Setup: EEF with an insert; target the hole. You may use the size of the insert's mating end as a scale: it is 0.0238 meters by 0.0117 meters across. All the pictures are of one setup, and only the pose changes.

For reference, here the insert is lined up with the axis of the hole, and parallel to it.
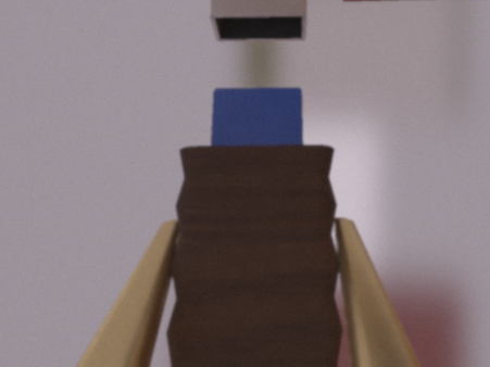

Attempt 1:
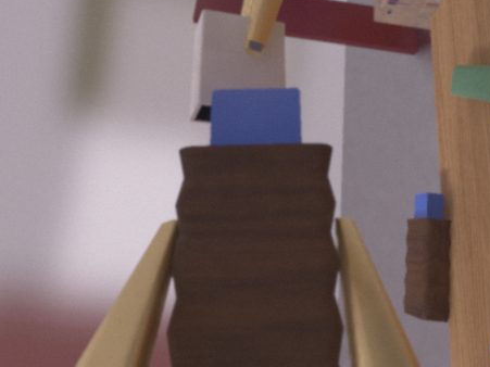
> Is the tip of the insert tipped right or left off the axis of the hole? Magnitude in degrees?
0°
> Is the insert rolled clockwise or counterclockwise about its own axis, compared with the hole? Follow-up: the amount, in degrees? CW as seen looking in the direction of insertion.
Counterclockwise, 20°
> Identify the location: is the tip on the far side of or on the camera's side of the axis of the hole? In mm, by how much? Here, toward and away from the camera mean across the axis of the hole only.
Camera's side, 17.7 mm
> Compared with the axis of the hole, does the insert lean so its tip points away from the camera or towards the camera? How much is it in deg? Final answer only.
0°
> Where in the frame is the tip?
(257, 97)
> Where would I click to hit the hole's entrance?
(237, 117)
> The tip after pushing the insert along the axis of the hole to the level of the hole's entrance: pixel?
(257, 93)

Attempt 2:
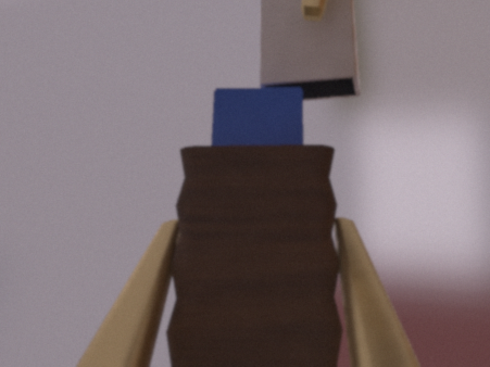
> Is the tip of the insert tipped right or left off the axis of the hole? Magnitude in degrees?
0°
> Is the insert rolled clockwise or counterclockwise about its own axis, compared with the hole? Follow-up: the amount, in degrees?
Clockwise, 11°
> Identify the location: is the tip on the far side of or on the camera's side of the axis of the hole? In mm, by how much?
Camera's side, 4.9 mm
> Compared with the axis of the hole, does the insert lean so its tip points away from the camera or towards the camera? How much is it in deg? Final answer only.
0°
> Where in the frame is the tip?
(259, 95)
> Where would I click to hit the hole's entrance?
(311, 90)
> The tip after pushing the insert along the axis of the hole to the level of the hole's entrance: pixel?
(259, 83)

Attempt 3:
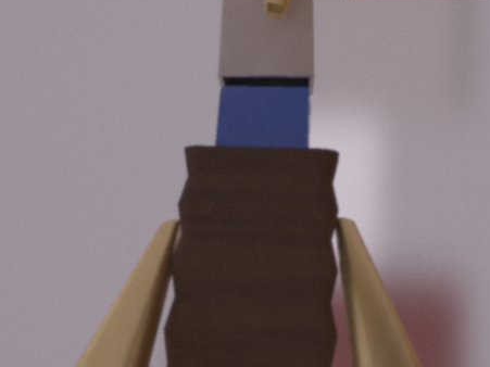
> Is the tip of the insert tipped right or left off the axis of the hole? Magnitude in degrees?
Right, 2°
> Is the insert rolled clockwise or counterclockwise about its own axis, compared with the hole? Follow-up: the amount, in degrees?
Counterclockwise, 3°
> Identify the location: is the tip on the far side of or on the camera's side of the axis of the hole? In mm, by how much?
Camera's side, 8.7 mm
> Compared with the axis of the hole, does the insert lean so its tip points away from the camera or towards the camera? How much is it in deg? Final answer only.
Towards, 2°
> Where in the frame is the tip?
(267, 94)
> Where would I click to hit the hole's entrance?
(266, 85)
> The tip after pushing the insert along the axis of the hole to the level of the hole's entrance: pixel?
(267, 73)

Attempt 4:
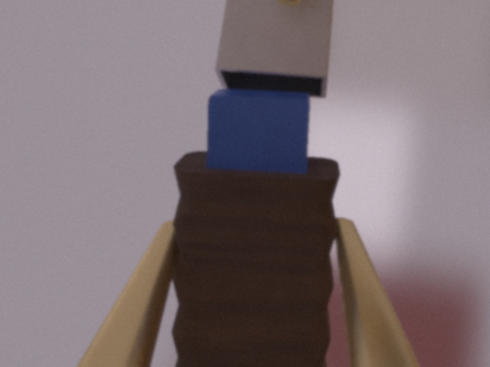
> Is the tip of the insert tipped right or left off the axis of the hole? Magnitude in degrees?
Left, 5°
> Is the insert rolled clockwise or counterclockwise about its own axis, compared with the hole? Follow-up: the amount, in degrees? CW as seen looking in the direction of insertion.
Clockwise, 2°
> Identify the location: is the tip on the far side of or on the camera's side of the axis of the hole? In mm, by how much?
Camera's side, 4.3 mm
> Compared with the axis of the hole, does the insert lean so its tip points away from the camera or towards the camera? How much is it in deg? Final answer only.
Towards, 28°
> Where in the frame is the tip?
(261, 93)
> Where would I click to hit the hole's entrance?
(272, 83)
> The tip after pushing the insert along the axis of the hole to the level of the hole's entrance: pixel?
(263, 76)

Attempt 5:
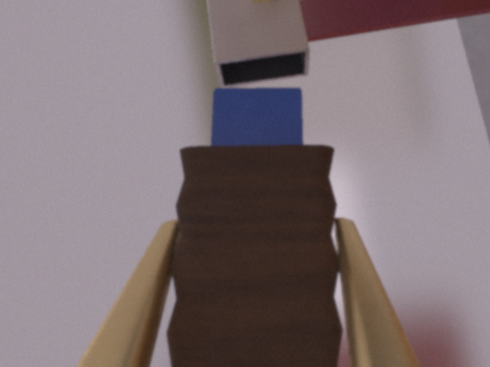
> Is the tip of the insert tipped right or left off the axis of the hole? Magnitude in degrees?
Right, 9°
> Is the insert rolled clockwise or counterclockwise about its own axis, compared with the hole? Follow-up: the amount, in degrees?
Counterclockwise, 1°
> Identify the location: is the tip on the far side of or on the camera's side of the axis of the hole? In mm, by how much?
Camera's side, 4.8 mm
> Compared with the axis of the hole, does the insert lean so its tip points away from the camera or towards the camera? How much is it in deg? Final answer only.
Towards, 5°
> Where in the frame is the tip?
(259, 95)
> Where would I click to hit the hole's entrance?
(263, 69)
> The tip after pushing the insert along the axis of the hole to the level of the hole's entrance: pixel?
(253, 62)

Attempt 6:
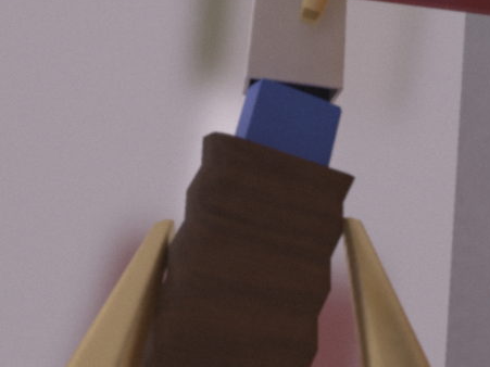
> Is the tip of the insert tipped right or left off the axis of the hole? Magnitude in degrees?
Right, 10°
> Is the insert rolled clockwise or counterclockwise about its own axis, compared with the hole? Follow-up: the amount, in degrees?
Clockwise, 15°
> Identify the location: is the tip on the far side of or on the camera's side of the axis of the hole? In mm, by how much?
Camera's side, 7.8 mm
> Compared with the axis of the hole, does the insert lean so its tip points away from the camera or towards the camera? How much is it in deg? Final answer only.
Towards, 4°
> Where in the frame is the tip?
(295, 96)
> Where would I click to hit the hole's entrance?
(291, 91)
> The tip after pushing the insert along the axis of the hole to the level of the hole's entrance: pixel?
(296, 81)

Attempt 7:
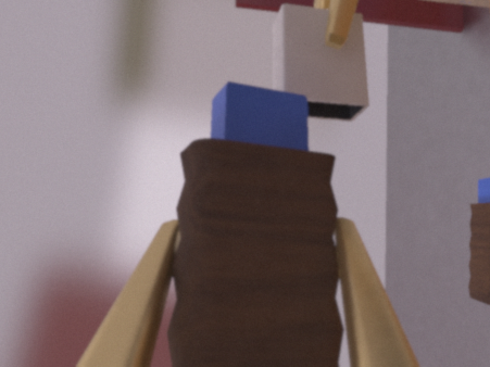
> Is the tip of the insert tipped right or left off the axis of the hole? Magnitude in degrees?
0°
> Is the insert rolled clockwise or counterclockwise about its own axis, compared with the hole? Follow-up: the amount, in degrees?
Clockwise, 11°
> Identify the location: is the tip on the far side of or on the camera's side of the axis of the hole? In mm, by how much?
Camera's side, 19.0 mm
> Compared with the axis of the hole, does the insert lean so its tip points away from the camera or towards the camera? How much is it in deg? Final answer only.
0°
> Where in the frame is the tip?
(259, 95)
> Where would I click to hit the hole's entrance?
(320, 110)
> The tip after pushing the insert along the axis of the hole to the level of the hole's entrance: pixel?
(259, 86)
